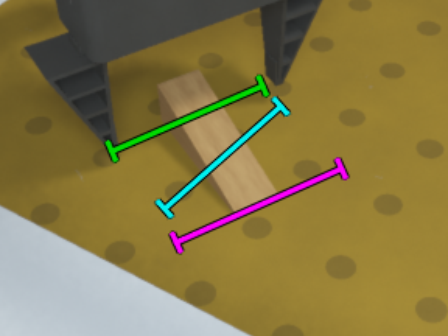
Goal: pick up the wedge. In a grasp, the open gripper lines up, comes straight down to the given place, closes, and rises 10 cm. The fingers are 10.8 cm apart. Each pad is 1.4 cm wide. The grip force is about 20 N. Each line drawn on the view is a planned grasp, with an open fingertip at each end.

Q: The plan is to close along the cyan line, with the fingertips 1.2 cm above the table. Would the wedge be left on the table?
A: Yes.
